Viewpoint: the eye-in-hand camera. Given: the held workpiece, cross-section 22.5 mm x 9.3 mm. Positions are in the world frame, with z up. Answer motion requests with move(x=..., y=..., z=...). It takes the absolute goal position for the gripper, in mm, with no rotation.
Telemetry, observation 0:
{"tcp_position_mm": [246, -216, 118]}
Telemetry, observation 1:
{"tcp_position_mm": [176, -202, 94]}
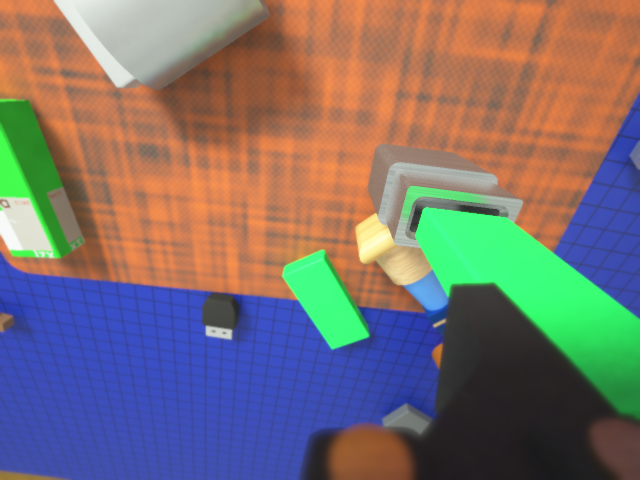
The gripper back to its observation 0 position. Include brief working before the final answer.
Now at [176, -202, 94]
Move by [70, -14, 24]
x: 176 + 70 = 246
y: -202 - 14 = -216
z: 94 + 24 = 118
Final answer: move(x=246, y=-216, z=118)
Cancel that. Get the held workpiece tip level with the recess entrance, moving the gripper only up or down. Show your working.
Now at [176, -202, 94]
Move by [0, 0, -3]
x: 176 + 0 = 176
y: -202 + 0 = -202
z: 94 - 3 = 91
Final answer: move(x=176, y=-202, z=91)
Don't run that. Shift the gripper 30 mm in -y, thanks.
move(x=176, y=-232, z=94)
